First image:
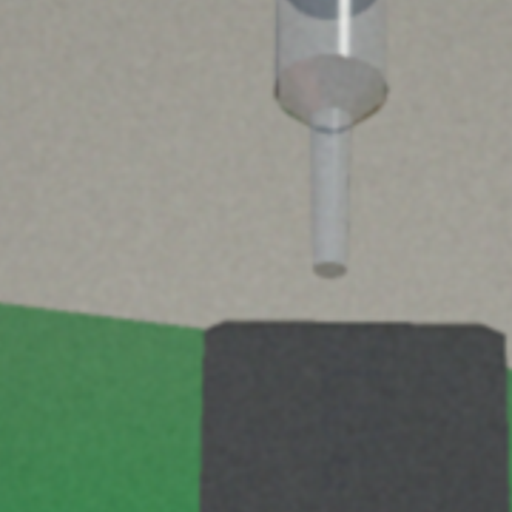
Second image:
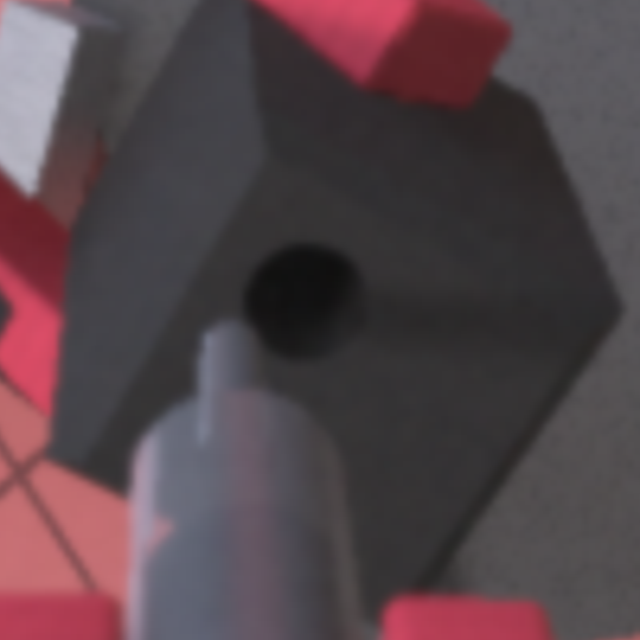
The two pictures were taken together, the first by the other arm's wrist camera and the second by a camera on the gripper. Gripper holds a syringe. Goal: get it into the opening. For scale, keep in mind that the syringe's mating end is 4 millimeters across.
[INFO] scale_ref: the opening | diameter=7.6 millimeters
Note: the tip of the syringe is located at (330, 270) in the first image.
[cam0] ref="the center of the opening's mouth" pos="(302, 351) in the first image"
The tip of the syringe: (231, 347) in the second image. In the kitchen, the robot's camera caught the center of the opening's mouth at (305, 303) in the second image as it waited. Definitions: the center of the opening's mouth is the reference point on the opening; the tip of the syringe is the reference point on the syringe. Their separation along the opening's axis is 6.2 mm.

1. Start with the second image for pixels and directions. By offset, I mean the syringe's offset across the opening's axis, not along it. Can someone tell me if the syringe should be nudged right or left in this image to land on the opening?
It should be nudged right.
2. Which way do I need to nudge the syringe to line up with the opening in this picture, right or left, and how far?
Right, 4.6 mm
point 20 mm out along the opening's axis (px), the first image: (304, 156)
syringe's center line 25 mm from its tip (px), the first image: (331, 25)
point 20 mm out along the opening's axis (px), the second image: (323, 447)
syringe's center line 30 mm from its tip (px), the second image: (243, 600)
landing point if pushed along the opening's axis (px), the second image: (229, 306)
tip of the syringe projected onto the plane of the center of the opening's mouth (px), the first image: (329, 334)
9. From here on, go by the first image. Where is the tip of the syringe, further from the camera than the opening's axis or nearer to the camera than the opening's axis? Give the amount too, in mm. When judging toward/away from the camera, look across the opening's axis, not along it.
nearer, 3.9 mm
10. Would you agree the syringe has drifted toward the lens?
Yes
